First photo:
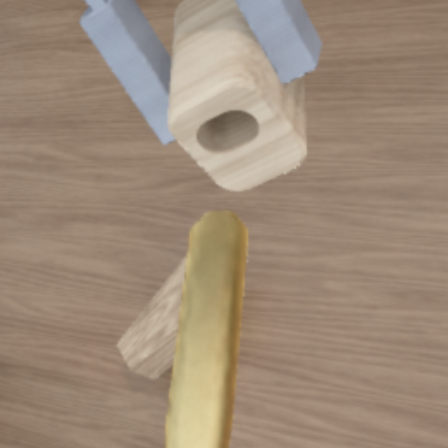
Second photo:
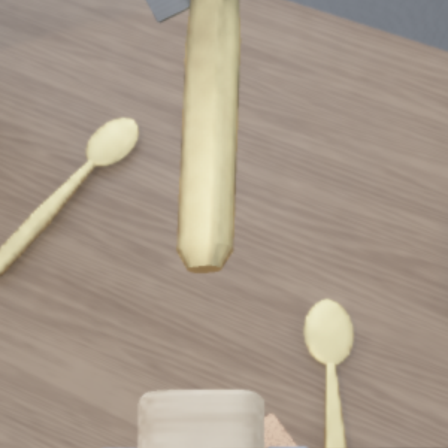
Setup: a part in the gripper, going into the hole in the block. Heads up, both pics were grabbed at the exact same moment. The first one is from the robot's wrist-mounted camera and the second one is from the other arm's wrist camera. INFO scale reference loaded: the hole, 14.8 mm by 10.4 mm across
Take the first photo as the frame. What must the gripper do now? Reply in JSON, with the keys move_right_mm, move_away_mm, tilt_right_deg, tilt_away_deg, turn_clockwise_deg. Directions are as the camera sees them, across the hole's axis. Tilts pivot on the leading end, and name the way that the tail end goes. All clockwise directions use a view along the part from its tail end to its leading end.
{"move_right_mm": 1.1, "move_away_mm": 1.7, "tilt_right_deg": 3, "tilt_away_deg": 1, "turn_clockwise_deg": -24}
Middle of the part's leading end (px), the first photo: (220, 218)
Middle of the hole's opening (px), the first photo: (227, 132)
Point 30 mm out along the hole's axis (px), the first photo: (225, 238)
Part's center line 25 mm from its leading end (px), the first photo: (210, 316)
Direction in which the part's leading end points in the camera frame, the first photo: [0.07, -0.88, 0.47]
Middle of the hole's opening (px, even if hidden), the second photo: (205, 399)
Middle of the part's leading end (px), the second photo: (204, 269)
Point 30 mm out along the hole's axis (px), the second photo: (205, 256)
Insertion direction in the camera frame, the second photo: [0.01, 0.99, -0.17]
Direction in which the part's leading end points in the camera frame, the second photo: [-0.03, 0.99, -0.12]
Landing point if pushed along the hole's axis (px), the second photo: (203, 397)
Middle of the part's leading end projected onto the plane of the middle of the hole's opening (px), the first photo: (223, 126)
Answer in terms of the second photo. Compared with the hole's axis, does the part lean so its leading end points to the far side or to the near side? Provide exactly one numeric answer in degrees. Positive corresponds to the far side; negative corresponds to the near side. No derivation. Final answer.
3
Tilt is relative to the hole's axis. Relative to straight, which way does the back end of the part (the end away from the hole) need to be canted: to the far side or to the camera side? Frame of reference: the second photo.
Far side
